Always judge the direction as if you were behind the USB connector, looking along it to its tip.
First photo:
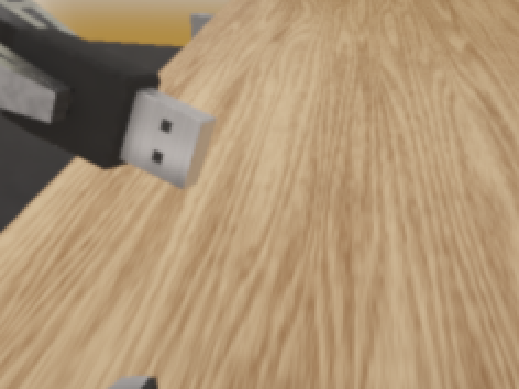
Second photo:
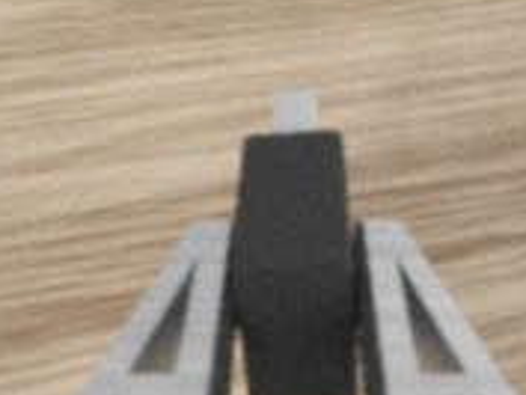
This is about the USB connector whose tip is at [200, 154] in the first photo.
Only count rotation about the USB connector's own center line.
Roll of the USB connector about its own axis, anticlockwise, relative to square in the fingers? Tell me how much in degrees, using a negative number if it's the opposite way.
4
